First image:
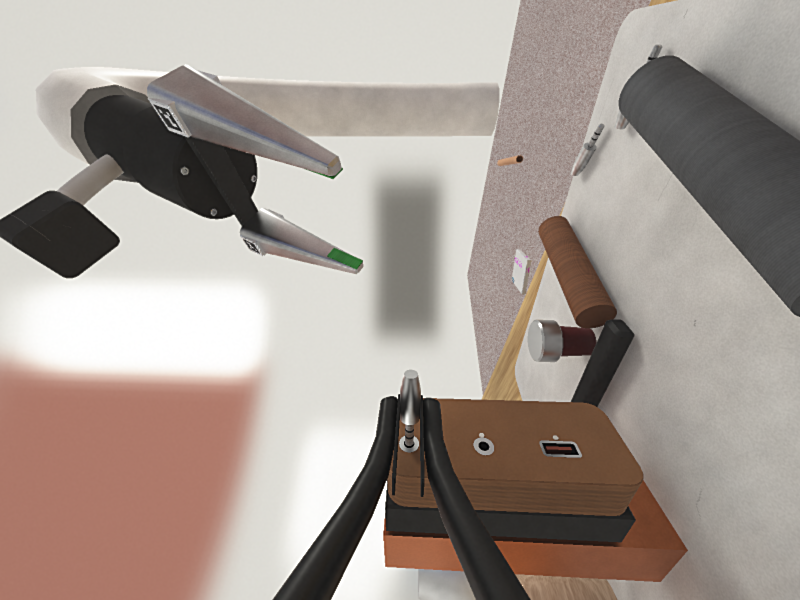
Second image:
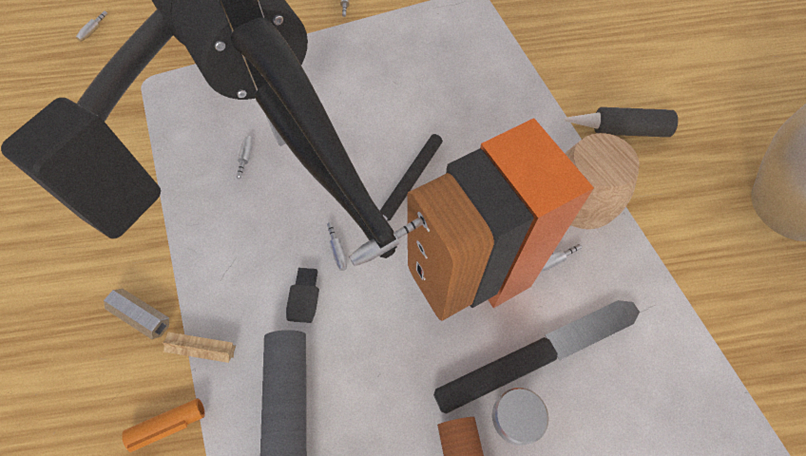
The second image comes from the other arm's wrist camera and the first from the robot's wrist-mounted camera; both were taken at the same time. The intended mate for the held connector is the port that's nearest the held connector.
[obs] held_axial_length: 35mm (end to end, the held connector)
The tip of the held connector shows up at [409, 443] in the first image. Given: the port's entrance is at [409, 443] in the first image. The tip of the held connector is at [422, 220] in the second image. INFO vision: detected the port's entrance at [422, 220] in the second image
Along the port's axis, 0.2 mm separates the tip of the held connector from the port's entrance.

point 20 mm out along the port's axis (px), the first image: [409, 407]
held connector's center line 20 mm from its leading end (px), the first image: [410, 405]
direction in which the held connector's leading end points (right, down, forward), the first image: [-0.01, 0.90, 0.43]
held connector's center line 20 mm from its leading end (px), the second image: [382, 243]
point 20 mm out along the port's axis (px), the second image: [381, 241]
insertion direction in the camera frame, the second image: [0.87, -0.44, 0.22]
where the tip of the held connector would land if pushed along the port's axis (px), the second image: [422, 220]
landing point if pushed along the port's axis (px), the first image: [409, 443]
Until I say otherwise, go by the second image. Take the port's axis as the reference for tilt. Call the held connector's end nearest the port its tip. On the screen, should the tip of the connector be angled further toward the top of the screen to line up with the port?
No
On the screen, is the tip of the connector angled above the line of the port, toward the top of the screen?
Yes
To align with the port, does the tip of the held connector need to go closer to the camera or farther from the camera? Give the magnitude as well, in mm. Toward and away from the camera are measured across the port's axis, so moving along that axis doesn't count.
0.1 mm closer
